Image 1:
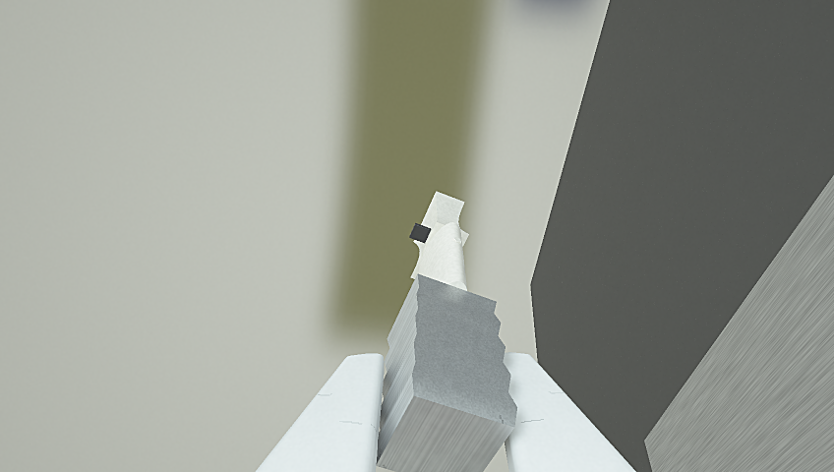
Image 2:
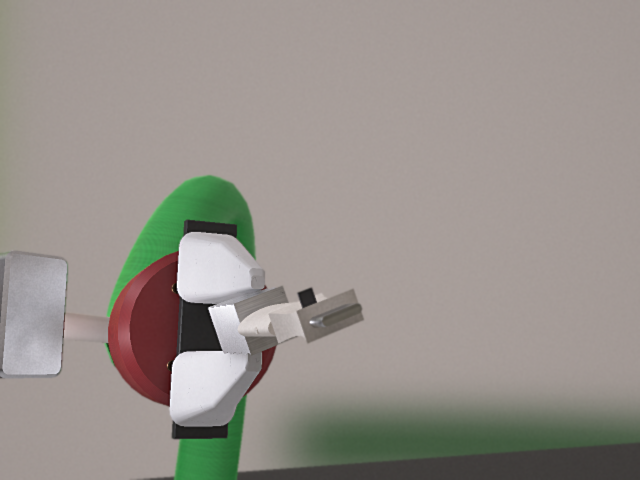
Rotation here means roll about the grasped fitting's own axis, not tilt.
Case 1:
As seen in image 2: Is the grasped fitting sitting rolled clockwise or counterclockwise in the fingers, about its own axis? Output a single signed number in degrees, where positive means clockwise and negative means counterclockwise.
-23

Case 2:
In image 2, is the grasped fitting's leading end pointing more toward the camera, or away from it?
toward

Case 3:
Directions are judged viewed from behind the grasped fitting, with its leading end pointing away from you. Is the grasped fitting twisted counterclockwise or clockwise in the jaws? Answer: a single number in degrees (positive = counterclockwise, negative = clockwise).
-23

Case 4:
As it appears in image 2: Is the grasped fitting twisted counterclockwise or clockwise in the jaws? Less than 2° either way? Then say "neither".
counterclockwise
